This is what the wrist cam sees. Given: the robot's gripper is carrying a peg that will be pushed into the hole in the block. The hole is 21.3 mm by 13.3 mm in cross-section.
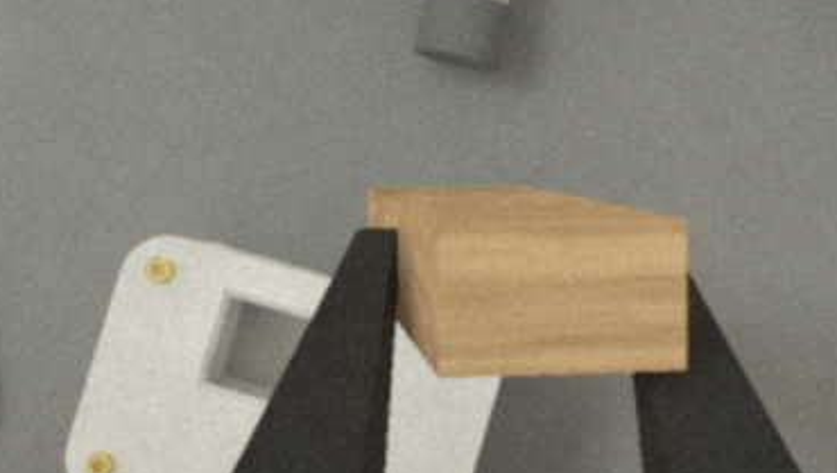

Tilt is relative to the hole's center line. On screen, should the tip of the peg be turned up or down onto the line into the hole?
down
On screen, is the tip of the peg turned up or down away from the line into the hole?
up
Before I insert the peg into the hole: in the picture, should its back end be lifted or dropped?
Lifted
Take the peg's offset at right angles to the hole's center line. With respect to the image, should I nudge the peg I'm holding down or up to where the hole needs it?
down
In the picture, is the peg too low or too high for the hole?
It's too high in the picture.
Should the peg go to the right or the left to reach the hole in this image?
The left
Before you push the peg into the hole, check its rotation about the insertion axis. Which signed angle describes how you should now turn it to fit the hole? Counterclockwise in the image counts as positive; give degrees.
-17°
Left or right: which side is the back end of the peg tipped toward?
Right
